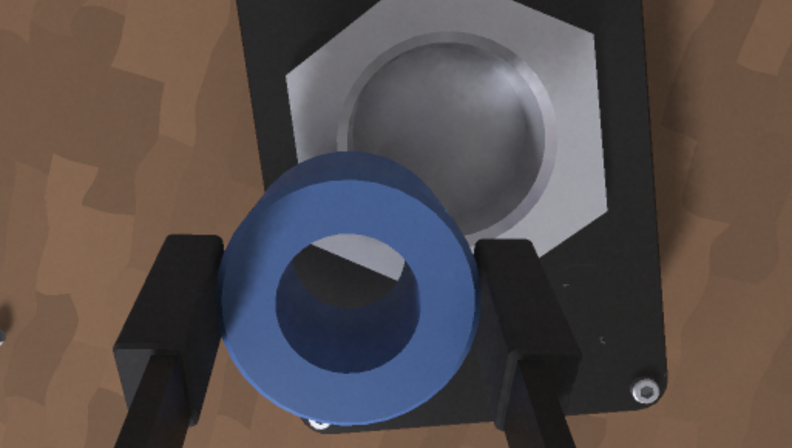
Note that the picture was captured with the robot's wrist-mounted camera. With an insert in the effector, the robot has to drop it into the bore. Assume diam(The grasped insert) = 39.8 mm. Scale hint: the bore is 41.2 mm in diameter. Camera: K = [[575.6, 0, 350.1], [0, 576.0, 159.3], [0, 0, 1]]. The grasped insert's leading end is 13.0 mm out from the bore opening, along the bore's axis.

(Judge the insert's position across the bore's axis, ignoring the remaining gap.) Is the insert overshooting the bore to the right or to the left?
left
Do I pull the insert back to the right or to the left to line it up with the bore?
right
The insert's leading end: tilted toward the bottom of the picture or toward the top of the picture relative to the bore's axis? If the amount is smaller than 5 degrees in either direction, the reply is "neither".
neither
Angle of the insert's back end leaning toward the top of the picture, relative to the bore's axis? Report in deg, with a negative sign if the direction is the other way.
0
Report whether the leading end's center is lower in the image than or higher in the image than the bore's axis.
lower
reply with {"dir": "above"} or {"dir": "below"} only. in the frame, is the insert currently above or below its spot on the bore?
{"dir": "below"}
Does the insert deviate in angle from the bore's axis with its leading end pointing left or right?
left
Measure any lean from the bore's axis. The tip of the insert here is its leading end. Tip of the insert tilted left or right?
Left
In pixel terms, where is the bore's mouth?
(445, 143)
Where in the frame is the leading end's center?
(348, 254)
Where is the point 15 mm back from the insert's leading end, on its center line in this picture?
(348, 281)
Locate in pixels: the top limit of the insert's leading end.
(348, 151)
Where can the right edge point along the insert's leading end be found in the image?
(452, 254)
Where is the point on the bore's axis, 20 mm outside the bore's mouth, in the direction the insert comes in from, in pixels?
(456, 154)
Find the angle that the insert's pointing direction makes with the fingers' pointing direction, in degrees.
21
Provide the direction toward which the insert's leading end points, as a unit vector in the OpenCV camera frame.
[0.00, -0.13, 0.99]
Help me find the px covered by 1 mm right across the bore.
4.9
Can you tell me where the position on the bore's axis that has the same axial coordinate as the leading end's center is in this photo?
(452, 150)
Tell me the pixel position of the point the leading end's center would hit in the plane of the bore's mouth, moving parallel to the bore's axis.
(353, 236)
